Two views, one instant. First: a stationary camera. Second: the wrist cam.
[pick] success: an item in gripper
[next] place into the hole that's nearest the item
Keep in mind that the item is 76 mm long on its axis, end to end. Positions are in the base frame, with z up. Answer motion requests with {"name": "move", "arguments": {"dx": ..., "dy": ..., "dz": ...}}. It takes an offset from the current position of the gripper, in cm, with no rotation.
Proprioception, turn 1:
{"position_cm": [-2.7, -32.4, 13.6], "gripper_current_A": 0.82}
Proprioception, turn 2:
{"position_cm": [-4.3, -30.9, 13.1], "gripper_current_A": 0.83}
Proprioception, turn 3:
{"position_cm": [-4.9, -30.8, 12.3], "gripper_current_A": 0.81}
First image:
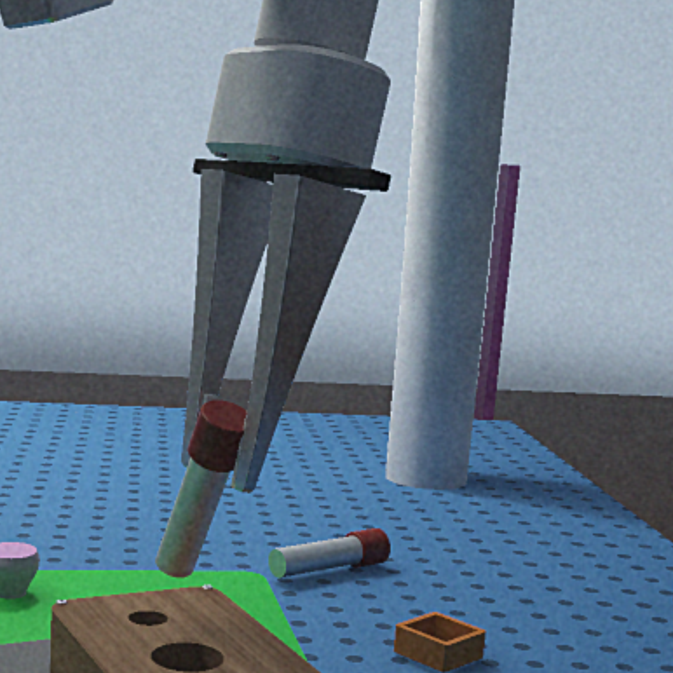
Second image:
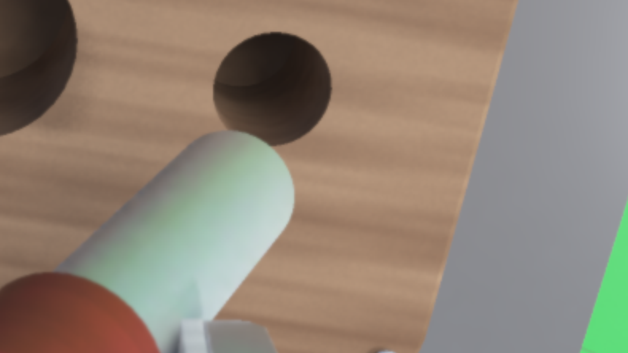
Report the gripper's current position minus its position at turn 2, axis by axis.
[-0.6, 0.1, -0.8]

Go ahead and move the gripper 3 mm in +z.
{"name": "move", "arguments": {"dx": 0.0, "dy": 0.0, "dz": 0.3}}
